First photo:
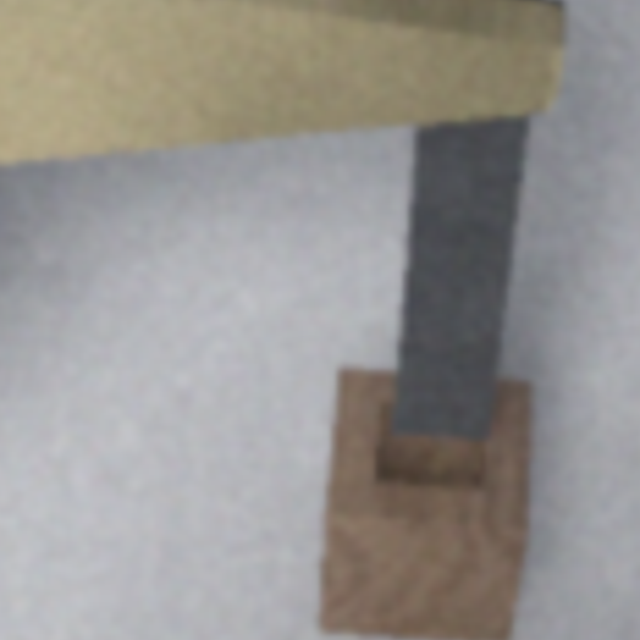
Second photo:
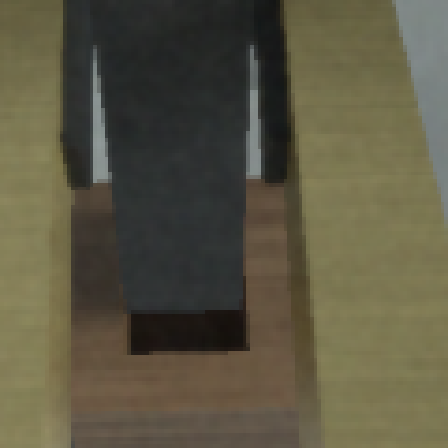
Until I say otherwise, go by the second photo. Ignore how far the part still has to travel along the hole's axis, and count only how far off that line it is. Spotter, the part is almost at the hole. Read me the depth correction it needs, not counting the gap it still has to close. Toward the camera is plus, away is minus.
+1 mm

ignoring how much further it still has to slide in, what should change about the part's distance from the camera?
make it closer
